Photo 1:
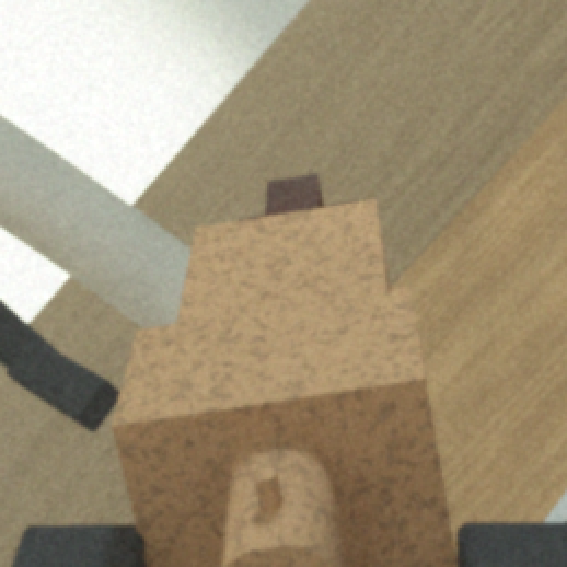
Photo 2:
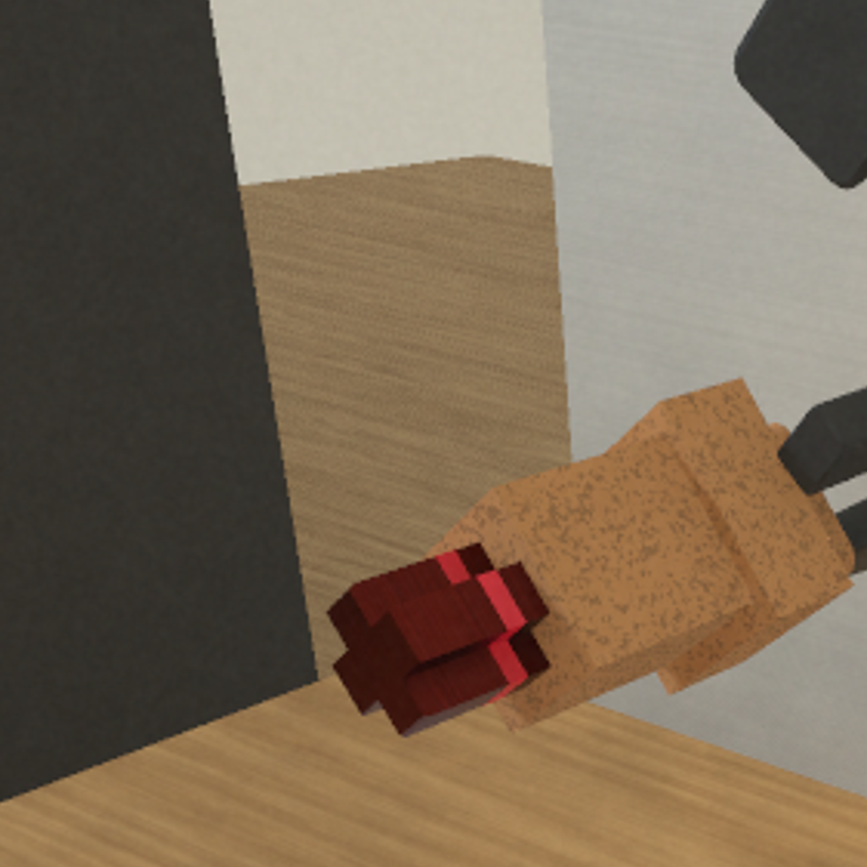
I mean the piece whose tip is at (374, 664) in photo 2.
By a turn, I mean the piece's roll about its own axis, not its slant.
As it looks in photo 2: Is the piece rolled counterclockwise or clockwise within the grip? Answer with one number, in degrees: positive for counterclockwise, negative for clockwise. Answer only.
-10
